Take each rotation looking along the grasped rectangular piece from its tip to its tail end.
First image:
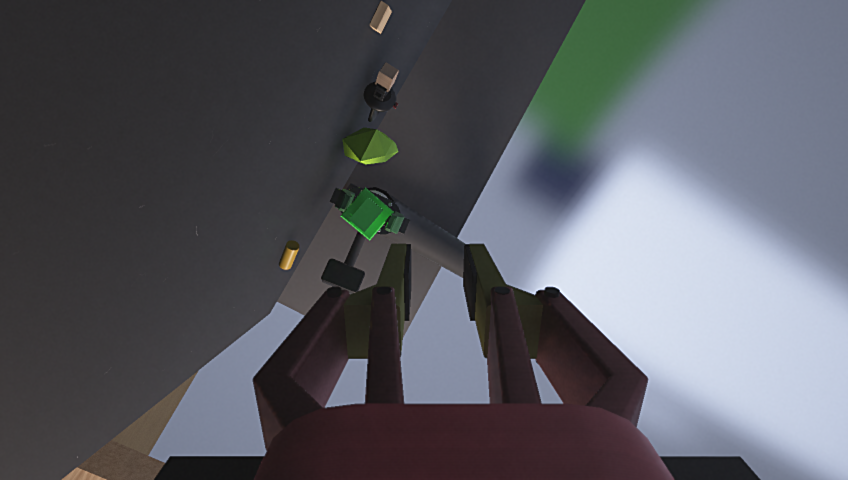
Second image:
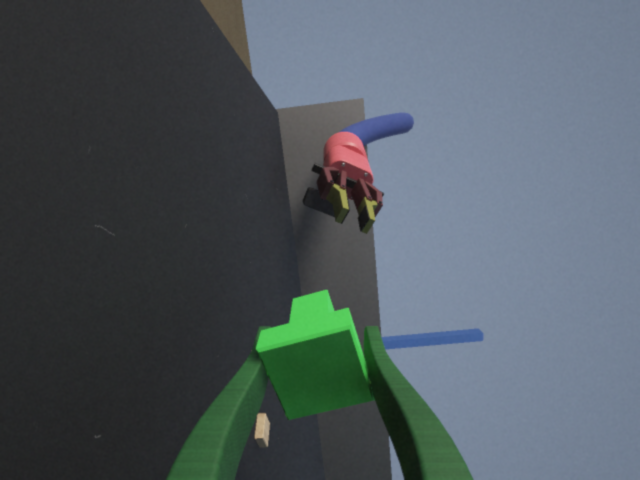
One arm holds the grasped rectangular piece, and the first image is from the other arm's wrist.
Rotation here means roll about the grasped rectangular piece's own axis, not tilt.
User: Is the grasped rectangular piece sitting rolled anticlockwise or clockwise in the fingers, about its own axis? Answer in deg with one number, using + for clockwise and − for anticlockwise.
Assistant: 17

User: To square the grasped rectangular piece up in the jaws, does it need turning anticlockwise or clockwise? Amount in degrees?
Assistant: 17° anticlockwise
